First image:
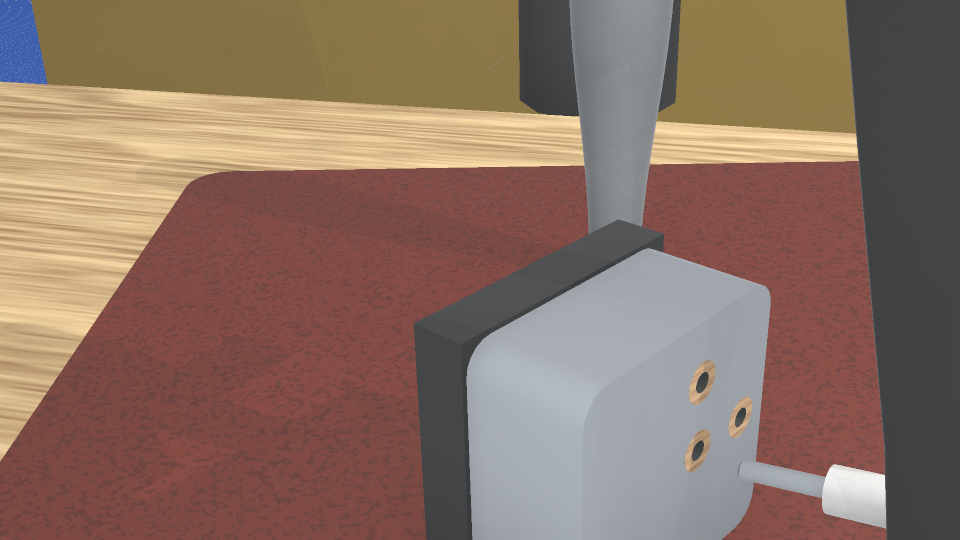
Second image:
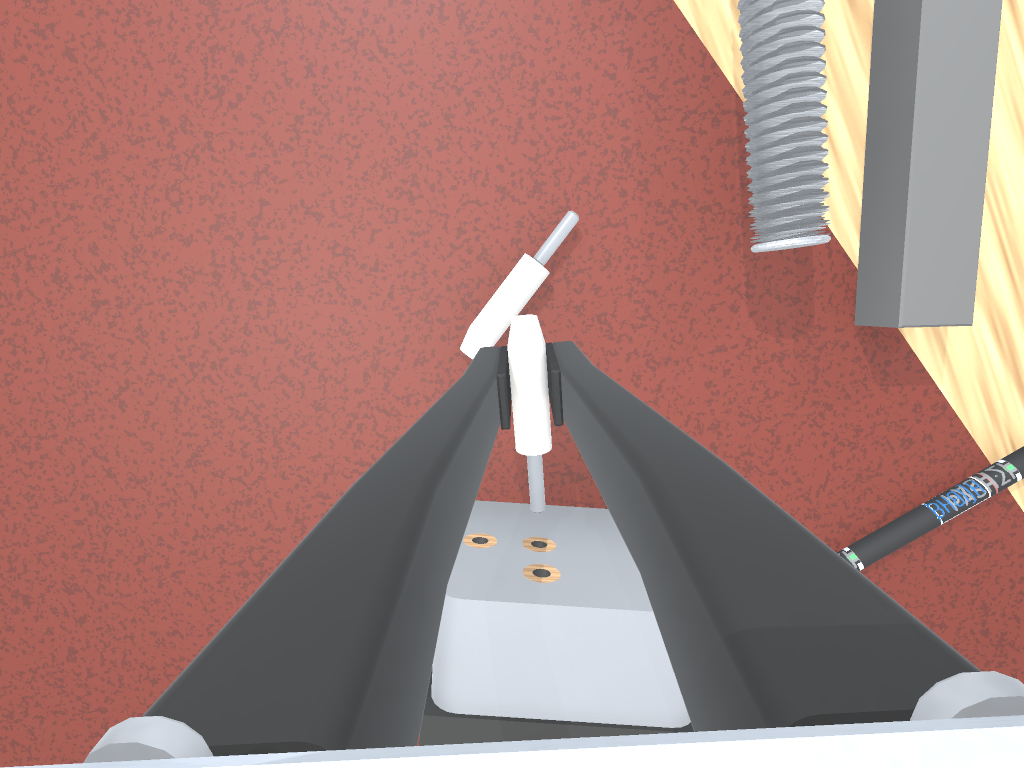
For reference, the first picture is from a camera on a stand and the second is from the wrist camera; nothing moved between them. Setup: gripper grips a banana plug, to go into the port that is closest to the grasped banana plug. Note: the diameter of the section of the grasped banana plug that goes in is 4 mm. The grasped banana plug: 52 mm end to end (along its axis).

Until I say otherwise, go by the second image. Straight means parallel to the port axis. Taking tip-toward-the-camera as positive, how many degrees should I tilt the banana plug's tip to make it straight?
8 degrees
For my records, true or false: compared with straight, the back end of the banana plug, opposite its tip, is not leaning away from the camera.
True
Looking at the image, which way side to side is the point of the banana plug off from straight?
Right
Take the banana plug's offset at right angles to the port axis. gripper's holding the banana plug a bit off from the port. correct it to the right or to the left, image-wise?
to the right
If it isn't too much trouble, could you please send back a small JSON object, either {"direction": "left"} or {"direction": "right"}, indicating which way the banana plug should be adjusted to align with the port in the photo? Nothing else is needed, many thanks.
{"direction": "right"}
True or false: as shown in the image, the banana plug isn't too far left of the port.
False
